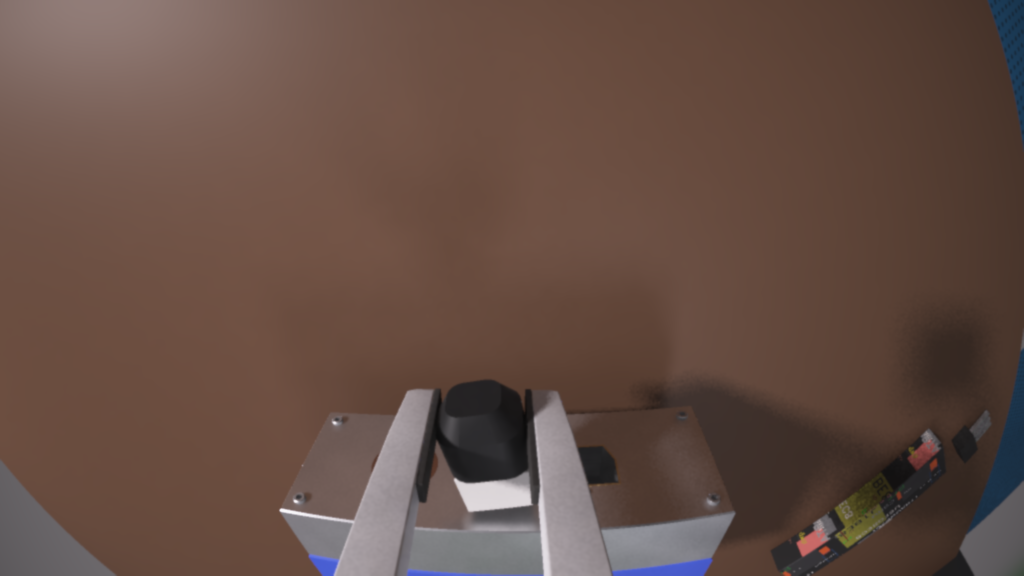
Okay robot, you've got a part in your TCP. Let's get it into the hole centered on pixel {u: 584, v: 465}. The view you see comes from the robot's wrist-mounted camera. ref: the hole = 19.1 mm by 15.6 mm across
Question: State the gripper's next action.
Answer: Swing the part's rear end 6.8° right and 3.5° farther from the camera, pivoting on its tip. Roll it 3.3° clockwise, as seen from its rear end. Shift the part 23.7 mm right and 12.0 mm farther from the camera. Then push it straight in.
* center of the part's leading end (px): [502, 487]
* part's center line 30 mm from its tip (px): [477, 413]
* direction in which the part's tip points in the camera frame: [0.19, 0.86, 0.47]
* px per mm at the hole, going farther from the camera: 2.4
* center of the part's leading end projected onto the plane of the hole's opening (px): [503, 497]
